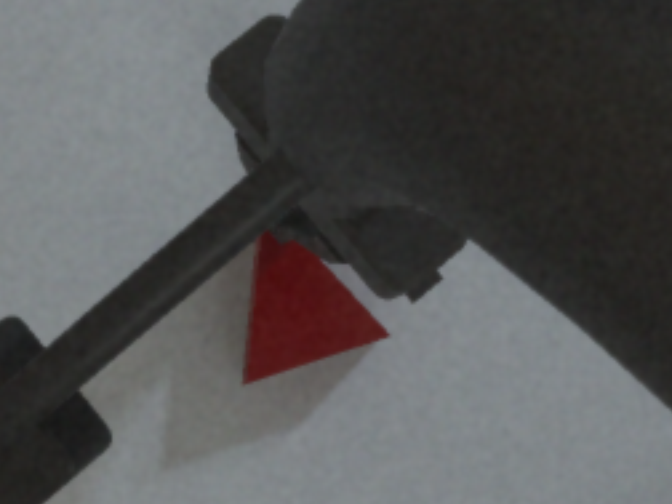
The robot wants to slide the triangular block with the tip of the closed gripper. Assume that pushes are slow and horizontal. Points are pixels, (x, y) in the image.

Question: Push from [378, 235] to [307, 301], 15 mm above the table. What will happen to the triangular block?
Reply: It slides along with almost no turn.
